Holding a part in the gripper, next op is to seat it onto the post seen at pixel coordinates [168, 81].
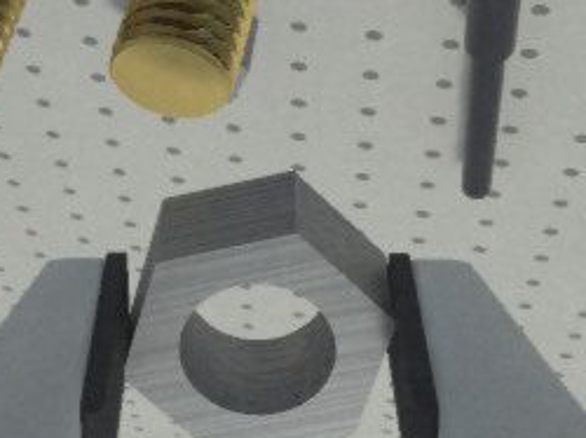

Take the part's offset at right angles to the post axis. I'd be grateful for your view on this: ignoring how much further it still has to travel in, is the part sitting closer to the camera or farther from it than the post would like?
farther
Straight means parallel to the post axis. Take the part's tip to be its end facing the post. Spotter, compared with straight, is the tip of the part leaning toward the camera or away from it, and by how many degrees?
Away from the camera, 28.9°
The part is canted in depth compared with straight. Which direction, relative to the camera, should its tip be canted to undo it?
Toward the camera
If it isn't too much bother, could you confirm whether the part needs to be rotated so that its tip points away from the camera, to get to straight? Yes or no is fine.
No
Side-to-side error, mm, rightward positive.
12 mm
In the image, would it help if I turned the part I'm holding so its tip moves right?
Yes
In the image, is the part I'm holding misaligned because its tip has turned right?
No
